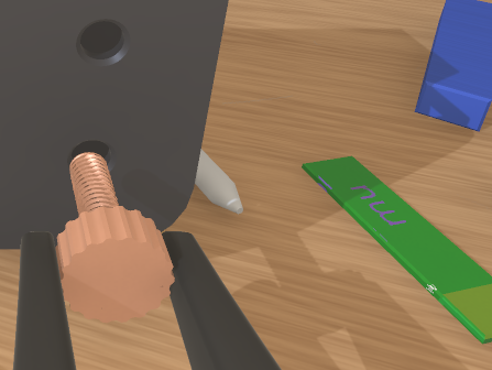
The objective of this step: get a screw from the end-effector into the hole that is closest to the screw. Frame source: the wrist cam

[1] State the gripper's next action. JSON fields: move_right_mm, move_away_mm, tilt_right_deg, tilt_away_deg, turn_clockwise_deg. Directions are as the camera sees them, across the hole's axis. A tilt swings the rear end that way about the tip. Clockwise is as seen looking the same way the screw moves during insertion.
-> {"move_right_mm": 1.2, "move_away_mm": 4.2, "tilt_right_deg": 0, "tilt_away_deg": 2, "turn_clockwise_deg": 0}

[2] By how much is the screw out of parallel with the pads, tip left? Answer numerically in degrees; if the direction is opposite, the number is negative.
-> 0.0
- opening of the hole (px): [92, 159]
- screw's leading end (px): [87, 166]
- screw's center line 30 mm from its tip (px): [116, 281]
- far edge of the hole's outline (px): [95, 174]
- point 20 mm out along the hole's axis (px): [109, 226]
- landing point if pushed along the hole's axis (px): [82, 145]
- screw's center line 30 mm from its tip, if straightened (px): [116, 285]
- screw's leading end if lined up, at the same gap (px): [97, 180]
